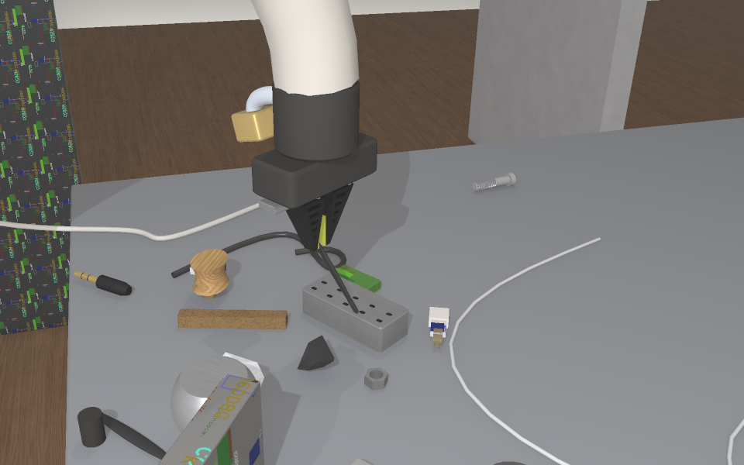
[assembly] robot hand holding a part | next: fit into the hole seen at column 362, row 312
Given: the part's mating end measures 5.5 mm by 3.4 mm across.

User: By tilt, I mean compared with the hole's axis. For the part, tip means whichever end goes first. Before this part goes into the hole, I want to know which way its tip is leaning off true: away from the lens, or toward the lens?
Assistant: Toward the lens

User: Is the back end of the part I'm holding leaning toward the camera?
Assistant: No.

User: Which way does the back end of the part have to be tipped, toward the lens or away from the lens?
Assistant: Toward the lens

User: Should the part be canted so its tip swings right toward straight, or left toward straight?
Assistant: Left

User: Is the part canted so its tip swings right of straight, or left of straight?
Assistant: Right

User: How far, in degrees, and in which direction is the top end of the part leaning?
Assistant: 28° to the left

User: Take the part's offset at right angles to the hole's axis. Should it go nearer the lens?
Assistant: No

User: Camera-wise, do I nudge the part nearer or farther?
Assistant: farther

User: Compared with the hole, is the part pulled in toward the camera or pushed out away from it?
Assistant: Pulled in

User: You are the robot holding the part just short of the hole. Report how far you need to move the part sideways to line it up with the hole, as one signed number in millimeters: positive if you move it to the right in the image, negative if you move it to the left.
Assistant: +4.3 mm

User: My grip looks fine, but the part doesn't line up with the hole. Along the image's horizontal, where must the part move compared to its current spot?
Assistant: To the right of it.
